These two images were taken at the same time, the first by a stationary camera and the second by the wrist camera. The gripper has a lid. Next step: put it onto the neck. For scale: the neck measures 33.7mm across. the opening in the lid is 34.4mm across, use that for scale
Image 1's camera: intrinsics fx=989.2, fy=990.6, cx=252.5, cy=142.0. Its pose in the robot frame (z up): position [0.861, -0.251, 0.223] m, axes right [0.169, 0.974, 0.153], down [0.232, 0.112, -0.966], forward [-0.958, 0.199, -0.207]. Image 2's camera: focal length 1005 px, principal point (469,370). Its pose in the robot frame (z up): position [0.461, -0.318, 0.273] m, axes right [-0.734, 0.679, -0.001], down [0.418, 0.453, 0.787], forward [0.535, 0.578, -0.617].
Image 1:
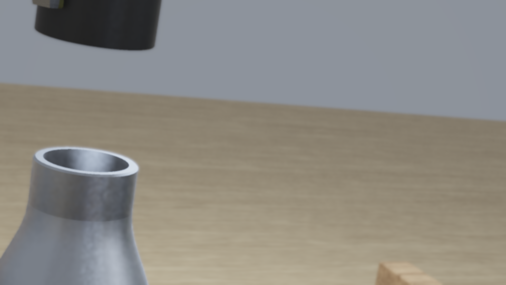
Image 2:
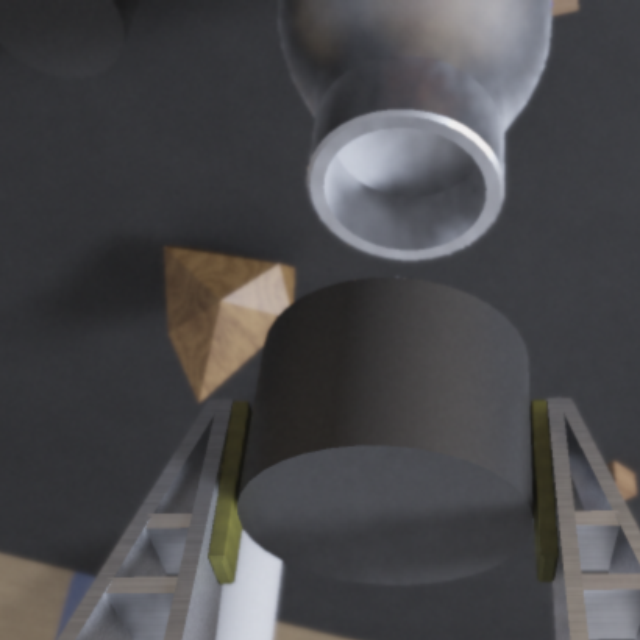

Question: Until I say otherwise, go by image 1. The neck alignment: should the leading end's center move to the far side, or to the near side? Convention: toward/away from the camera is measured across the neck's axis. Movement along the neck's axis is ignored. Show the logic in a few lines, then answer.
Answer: Image 1: leading end at (95,37), neck at (86,160)
Image 2: leading end at (396,363), neck at (405,193)
Let g be the gap along the axis, d the offset away from image 1's camera, and s the offset to the right in image 1
s ≈ -2.0 mm
In image 1 it looks 38.8 mm out along the axis: 0.97 g + 0.25 d = 38.8
In image 2 it looks 24.2 mm out along the axis: 0.67 g - 0.54 d + 0.51 s = 24.2
Solving: g = 39.4 mm, d = 2.2 mm
Final answer: near side

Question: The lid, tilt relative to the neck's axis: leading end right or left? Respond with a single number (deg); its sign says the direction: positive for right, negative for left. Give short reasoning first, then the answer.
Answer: Leading end at (95,37)
10 mm back along its center line: (99,6)
If it were straight, that would be at (98,5)
The difference has a component of 0.6 px right
At about 3.23 px/mm, that's 0.6 / 3.23 = 0.2 mm
Its back end leans asin(0.2 / 10) = 1° that way, so its leading end points left
Final answer: -1

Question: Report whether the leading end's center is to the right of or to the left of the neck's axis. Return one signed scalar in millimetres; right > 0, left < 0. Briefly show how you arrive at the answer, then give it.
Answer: Leading end at (95,37), neck at (86,160)
Gap along the axis ≈ 39.4 mm
Pushed straight on, it lands at (80,157)
Its miss has a component of 6.2 px left
Scale that way ≈ 3.14 px/mm
Offset = 6.2 / 3.14 = 2.0 mm
Final answer: -2.0

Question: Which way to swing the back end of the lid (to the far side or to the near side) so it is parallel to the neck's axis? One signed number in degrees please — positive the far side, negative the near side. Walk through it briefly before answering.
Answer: If it were straight, the lid would be seen about 83° from end-on
It's seen about 81° from end-on
Its back end leans 83 - 81 = 2° to the near side, so its leading end points to the far side
Final answer: +2
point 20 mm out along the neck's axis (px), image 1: (93,99)
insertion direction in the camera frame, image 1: [-0.15, 0.97, 0.21]
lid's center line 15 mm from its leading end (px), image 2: (390,452)
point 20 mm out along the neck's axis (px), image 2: (400,278)
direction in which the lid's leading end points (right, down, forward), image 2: [0.01, -0.81, 0.59]
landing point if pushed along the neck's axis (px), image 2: (407,179)

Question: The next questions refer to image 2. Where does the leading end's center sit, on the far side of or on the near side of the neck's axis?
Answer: near side

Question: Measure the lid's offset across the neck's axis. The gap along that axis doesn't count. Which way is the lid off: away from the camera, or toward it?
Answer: toward
